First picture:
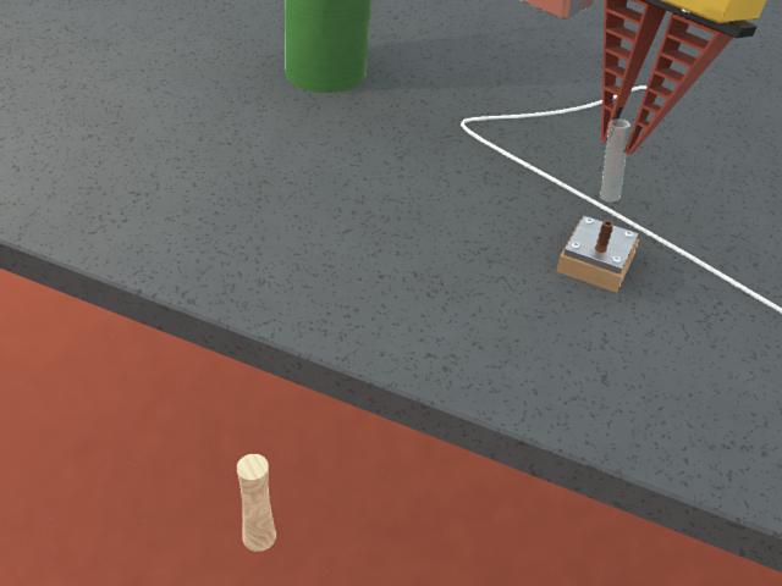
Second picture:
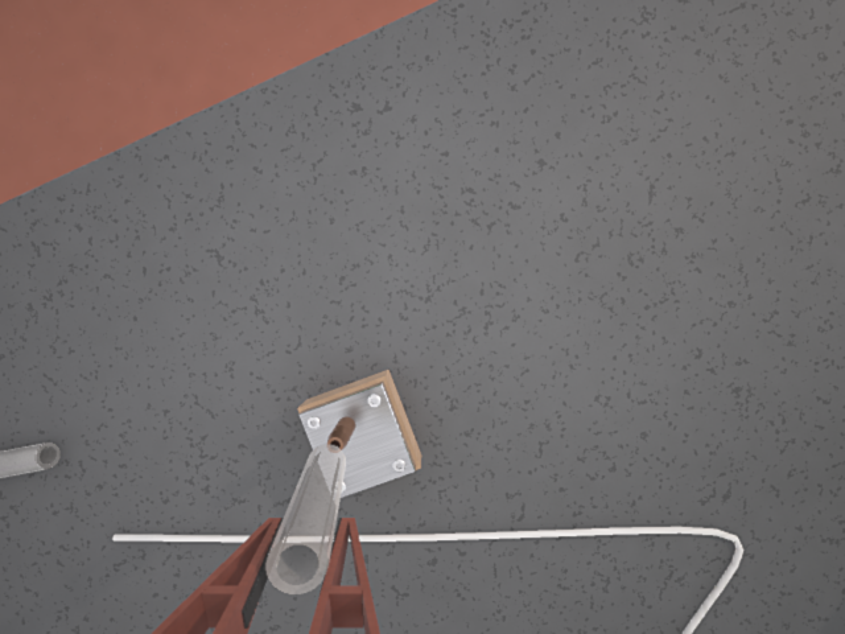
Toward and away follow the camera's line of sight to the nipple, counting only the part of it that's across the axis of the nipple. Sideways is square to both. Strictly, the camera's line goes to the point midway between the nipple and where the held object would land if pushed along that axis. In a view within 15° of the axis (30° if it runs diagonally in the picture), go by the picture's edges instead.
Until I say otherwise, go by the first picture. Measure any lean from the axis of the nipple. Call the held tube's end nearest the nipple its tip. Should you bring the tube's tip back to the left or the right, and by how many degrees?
The left, 7.4°

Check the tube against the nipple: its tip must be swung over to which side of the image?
Left

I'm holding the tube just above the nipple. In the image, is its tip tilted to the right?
Yes

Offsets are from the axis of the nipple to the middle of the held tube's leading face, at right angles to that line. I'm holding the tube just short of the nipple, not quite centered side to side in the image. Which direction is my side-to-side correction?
Rightward.

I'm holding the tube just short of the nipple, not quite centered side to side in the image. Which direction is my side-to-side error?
Leftward.

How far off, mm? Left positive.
3 mm

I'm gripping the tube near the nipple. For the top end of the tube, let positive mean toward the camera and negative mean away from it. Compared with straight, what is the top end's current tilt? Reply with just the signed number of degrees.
-2.2

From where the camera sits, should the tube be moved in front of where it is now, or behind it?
behind

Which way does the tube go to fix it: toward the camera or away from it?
Away from the camera, 1 mm.
